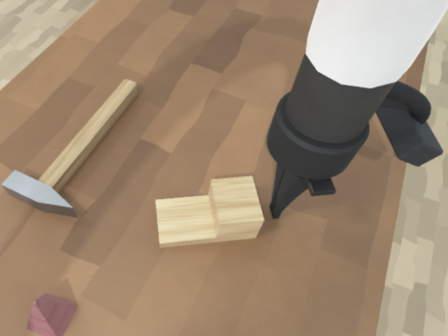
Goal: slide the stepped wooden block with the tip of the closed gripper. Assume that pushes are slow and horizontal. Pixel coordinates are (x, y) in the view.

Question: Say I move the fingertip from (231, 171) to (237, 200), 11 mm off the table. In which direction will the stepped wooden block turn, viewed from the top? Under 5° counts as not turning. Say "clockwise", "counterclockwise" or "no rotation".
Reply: clockwise
